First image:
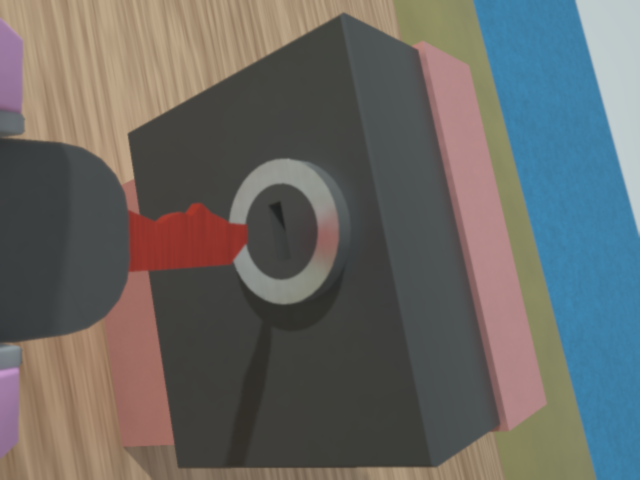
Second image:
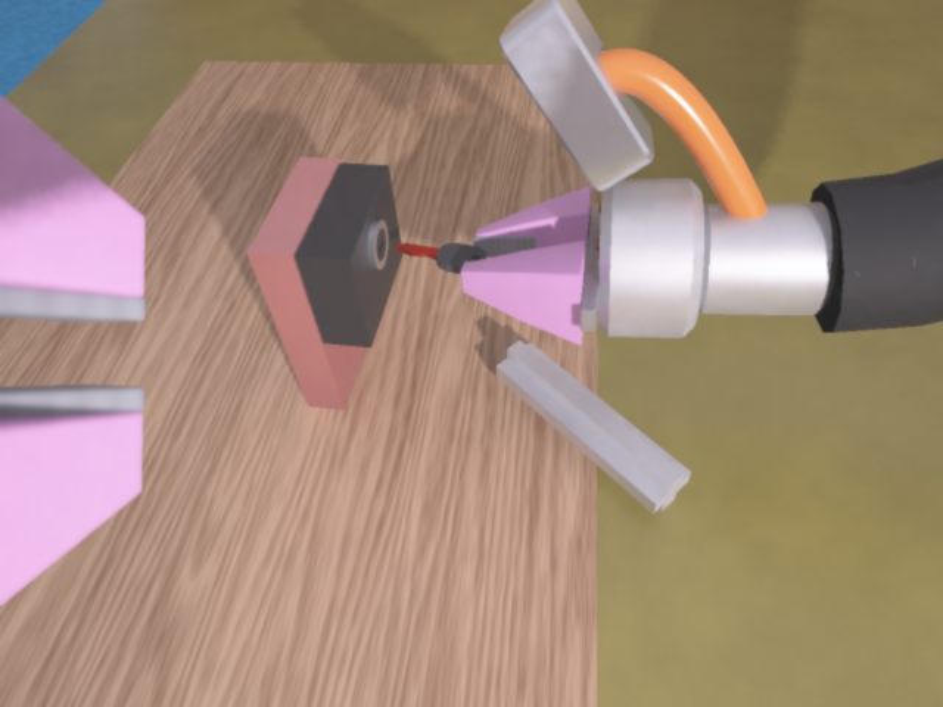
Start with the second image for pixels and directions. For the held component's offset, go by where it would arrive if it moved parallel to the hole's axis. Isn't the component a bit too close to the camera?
No

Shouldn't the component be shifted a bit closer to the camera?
Yes

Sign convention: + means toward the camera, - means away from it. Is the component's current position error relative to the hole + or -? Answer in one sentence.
The error is -.

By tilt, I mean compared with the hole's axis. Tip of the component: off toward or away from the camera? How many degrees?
Toward, 4.3°

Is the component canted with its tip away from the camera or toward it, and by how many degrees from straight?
Tip toward the camera, 4.3°

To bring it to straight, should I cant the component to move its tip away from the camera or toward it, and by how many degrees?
Tip away from the camera, 4.3°

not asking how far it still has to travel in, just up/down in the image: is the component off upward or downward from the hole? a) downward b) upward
a

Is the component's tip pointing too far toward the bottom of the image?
No

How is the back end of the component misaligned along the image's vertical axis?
Tilted down

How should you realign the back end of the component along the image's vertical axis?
Tilt it up
